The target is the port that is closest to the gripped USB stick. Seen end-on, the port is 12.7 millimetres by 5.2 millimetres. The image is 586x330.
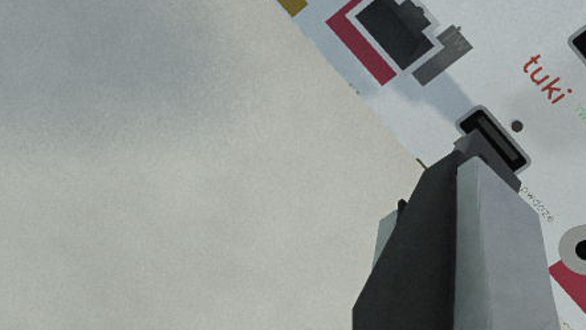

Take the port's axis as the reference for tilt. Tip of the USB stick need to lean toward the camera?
No
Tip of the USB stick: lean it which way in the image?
Left
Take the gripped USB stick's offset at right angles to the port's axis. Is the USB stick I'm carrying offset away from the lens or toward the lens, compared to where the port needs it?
It's offset toward the lens.
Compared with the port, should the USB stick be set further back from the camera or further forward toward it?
Further back
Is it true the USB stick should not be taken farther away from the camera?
No
